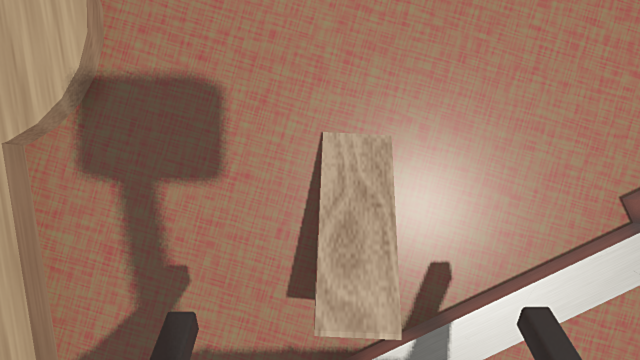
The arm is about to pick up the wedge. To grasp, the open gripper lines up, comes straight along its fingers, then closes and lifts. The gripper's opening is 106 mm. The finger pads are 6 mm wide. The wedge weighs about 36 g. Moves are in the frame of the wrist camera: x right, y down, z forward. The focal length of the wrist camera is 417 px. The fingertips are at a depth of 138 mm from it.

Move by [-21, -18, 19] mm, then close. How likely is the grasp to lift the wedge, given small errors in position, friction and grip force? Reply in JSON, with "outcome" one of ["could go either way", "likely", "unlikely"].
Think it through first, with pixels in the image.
Open fingertips: [155, 254] and [438, 250]
Their height above the table: 38 mm
Way in: clear.
Between the pads: nothing. They close 6 mm to the side of it.
Answer: {"outcome": "unlikely"}

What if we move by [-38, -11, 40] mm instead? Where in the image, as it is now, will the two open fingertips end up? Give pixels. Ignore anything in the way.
[137, 263] and [385, 260]

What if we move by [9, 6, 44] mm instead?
[247, 300] and [490, 297]
